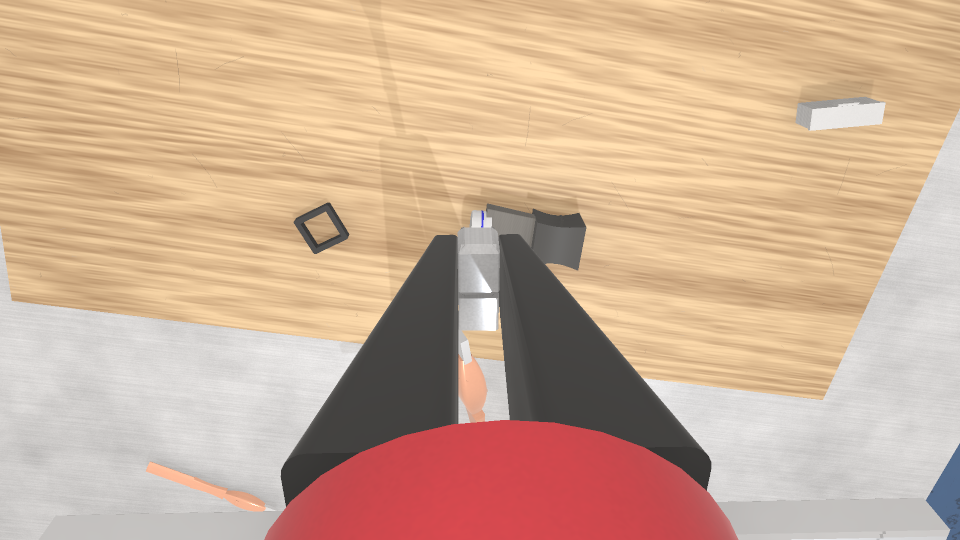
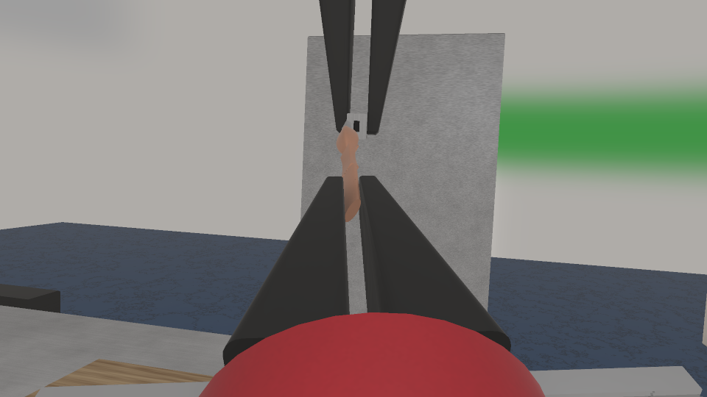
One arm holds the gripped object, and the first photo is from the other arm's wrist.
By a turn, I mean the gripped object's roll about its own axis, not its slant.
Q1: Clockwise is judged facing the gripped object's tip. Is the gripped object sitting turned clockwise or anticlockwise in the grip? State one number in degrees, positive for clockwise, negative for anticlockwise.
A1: -29
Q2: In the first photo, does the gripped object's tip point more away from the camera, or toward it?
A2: toward
